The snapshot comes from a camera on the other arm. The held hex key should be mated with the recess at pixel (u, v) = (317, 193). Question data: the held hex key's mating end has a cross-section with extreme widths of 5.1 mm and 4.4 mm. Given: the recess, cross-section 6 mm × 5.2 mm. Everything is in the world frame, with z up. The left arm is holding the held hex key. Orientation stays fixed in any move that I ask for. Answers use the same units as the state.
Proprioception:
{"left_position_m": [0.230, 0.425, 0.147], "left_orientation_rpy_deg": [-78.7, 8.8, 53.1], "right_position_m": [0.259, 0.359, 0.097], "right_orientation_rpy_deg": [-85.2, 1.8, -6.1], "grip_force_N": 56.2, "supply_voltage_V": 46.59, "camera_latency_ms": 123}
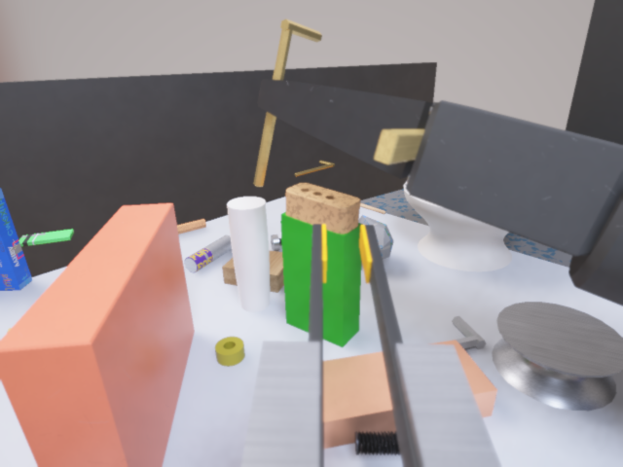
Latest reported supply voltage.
46.59 V
